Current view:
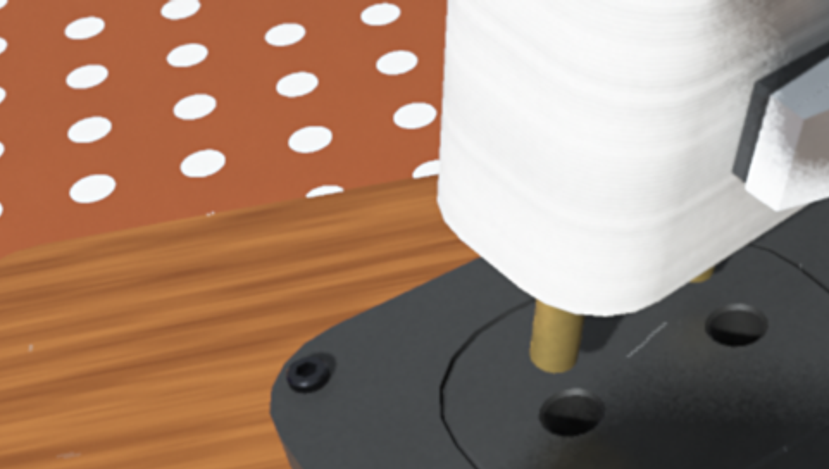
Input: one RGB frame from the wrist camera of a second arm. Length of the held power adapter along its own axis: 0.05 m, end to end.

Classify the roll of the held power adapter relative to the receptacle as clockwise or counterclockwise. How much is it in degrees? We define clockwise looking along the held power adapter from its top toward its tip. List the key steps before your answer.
Across its tip, its midline runs from [609, 300] to [641, 325]
Matched to the receptacle, that would run from [613, 298] to [637, 327]
So it's rolled about 12° counterclockwise
Answer: 12° counterclockwise

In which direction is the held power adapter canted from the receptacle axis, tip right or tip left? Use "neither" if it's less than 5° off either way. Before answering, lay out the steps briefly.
Tip at [625, 312]
30 mm back along its center line: [678, 47]
If it were straight, that would be at [591, 31]
The difference has a component of 84.2 px right
At about 12.62 px/mm, that's 84.2 / 12.62 = 6.7 mm
Its top leans asin(6.7 / 30) = 13° that way, so its tip points left
Answer: left

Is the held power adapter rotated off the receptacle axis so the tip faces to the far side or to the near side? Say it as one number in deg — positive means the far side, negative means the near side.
+4

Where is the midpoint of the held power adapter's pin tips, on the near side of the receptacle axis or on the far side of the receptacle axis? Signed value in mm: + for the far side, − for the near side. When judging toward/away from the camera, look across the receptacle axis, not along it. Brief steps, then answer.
Tip at [625, 312], receptacle at [656, 367]
Gap along the axis ≈ 3.9 mm
Pushed straight in, it lands at [628, 342]
Its miss has a component of 28.4 px to the far side
Scale that way ≈ 7.16 px/mm
Offset = 28.4 / 7.16 = 4.0 mm
Answer: +4.0

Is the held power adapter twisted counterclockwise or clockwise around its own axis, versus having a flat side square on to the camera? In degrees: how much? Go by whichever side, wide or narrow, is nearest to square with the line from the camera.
36° clockwise
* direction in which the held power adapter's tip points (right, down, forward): [-0.18, 0.64, 0.75]
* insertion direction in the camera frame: [0.05, 0.69, 0.73]
